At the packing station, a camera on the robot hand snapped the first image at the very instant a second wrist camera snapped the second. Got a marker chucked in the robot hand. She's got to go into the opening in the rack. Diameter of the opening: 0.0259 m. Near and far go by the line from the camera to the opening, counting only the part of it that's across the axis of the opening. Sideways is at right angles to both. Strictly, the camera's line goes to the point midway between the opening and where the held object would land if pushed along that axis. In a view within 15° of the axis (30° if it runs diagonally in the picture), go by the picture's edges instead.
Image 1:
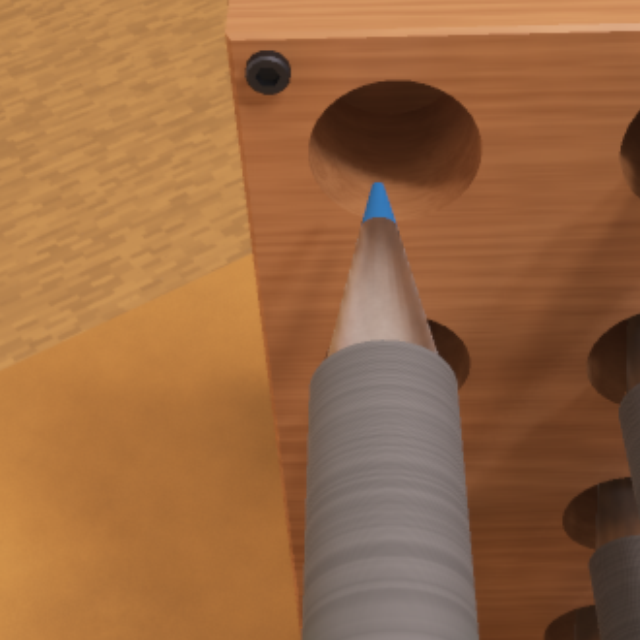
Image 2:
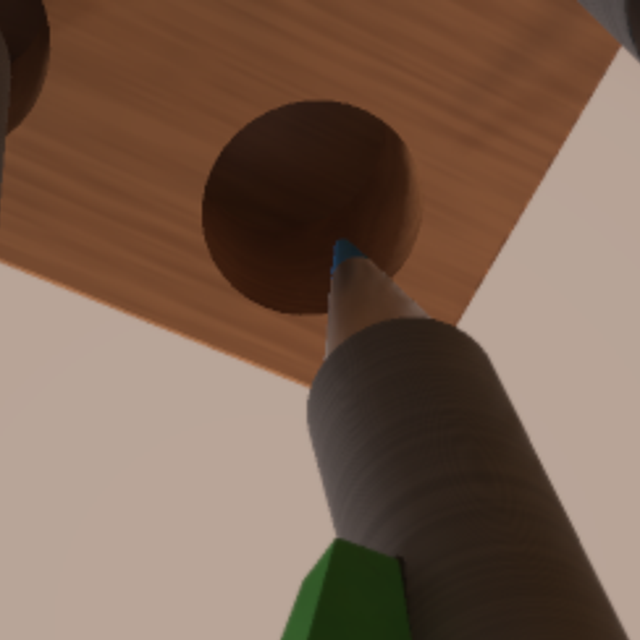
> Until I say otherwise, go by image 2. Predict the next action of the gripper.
It's lined up and straight, so guide it straight in.
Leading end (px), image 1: [377, 187]
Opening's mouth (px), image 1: [395, 154]
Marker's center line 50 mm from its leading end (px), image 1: [385, 459]
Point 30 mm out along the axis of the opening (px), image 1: [401, 293]
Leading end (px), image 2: [342, 246]
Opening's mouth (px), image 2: [313, 211]
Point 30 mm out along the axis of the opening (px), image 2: [350, 319]
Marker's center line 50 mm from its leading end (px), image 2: [423, 462]
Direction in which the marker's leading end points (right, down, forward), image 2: [-0.10, -0.57, 0.81]
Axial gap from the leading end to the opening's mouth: 8 mm
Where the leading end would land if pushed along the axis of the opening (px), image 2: [333, 221]
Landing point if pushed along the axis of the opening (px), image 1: [376, 154]
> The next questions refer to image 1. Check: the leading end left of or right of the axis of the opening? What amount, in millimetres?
Left, 3 mm
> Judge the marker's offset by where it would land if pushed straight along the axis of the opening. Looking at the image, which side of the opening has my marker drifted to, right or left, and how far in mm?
Left, 3 mm
